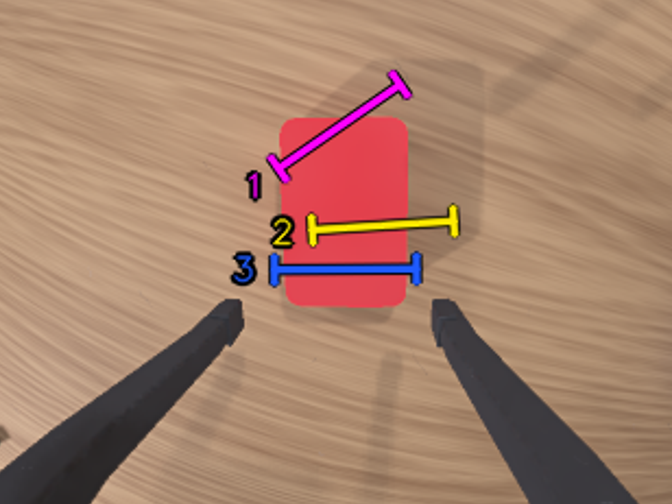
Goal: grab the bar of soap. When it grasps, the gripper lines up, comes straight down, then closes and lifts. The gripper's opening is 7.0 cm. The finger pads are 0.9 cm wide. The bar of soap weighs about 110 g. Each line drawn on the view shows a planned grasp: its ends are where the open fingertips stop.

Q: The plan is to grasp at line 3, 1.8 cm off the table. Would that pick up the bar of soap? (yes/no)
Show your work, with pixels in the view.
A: Open fingertips: [274, 269] and [416, 268]
Way in: clear.
The fingers overlap it by 0.8 cm from their tips.
Width at the pads: 5.7 cm
Once gripped, the pads press on it head-on.
Weight: about 110 g
Center of mass: [345, 211], 2.8 cm horizontally from the middle of where it's gripped
The pads can hold that.
Answer: yes
